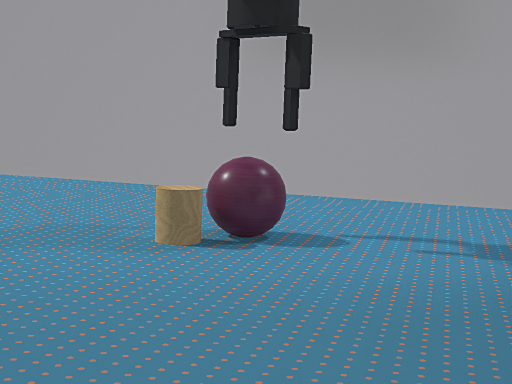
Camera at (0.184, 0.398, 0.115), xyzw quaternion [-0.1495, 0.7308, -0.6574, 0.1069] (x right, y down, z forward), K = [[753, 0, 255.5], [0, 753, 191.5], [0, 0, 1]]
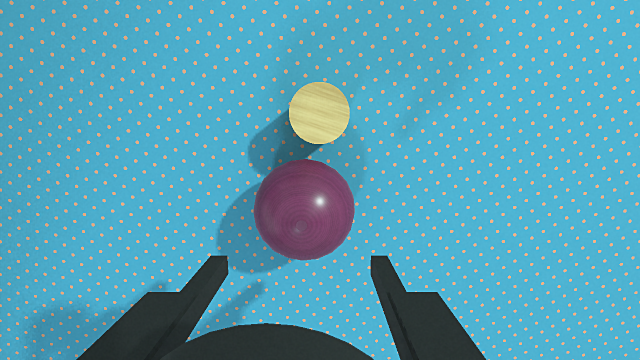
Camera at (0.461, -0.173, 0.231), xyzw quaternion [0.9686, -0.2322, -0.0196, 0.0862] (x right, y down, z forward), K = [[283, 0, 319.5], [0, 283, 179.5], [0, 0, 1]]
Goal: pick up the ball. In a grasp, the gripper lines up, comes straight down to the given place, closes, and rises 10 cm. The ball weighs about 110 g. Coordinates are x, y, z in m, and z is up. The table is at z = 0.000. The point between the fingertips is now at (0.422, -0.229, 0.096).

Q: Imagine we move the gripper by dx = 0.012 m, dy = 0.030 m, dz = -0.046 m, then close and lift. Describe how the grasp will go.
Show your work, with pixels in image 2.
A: Open fingertips: (244, 184) and (355, 184)
Their height above the table: 0.050 m
Way in: clear.
The fingers overlap it by 0.017 m from their tips.
They meet a corner or a slope.
That's too steep for friction to hold.
Answer: It slips out of the fingers as they lift.

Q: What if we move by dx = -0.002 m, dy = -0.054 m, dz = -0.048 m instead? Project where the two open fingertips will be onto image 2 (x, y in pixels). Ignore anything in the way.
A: (286, 296) and (388, 296)

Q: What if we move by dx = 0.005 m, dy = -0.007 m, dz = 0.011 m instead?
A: (238, 281) and (389, 281)

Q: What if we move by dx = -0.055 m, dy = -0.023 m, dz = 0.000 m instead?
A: (162, 341) and (296, 341)

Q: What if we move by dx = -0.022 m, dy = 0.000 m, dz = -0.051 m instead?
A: (224, 242) and (328, 242)

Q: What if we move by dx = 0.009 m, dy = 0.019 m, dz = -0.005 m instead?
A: (228, 219) and (367, 219)

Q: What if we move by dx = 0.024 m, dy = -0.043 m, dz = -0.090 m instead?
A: (313, 243) and (398, 243)

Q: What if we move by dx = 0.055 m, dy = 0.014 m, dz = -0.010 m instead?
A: (313, 186) and (450, 186)

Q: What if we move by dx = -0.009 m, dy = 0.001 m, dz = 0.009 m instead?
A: (205, 277) and (355, 277)
